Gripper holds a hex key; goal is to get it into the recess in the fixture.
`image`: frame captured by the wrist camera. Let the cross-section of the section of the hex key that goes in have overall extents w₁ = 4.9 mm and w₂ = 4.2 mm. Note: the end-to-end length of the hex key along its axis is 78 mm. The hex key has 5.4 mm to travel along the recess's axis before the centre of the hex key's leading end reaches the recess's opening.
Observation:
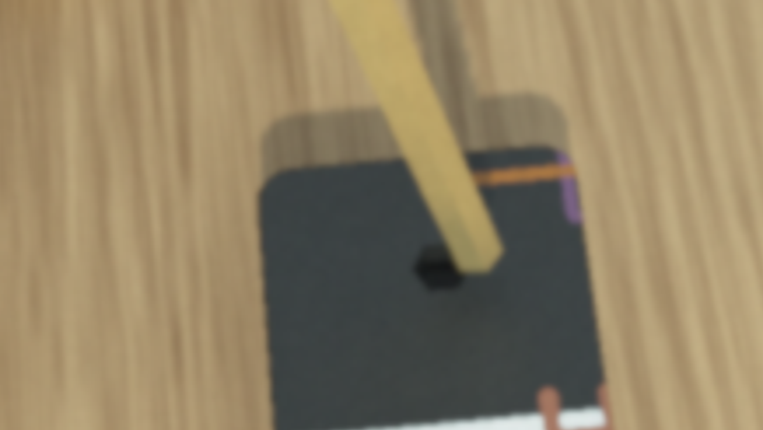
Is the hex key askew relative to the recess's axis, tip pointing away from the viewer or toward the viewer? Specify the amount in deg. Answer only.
1° away
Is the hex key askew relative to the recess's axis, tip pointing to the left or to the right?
Right
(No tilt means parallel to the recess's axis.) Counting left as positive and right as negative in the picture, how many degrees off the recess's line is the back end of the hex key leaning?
11°
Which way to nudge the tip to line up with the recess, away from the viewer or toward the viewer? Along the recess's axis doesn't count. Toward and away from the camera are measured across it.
Away
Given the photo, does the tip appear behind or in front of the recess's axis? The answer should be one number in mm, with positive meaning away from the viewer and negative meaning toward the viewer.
-1
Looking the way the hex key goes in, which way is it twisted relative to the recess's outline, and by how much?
Clockwise, 13°
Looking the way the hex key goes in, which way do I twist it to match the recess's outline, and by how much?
Counterclockwise, 13°
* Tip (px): (477, 251)
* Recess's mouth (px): (441, 266)
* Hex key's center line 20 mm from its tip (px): (431, 151)
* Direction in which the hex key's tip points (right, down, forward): [0.22, 0.36, 0.91]
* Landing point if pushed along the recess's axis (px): (477, 276)
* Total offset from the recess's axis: 4 mm
